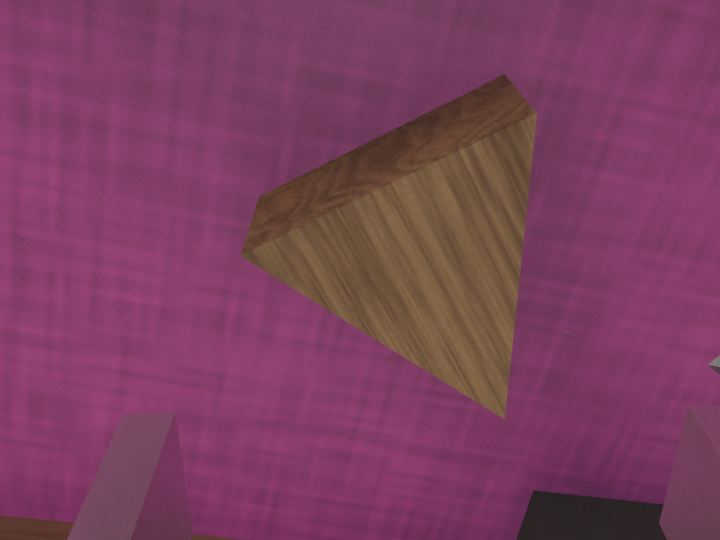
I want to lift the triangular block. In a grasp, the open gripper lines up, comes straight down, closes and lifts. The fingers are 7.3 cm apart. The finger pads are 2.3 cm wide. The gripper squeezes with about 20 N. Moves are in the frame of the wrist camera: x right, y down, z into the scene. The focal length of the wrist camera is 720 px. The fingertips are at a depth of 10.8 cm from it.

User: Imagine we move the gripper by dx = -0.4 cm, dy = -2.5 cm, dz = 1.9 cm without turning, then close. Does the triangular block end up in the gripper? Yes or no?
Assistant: No

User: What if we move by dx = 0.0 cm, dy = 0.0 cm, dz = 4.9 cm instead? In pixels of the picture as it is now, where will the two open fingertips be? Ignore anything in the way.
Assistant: (239, 408) and (574, 403)

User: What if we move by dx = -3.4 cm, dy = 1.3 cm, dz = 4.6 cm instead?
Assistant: (75, 473) and (417, 468)

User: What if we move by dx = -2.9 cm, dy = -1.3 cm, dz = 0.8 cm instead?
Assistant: (17, 378) and (468, 372)
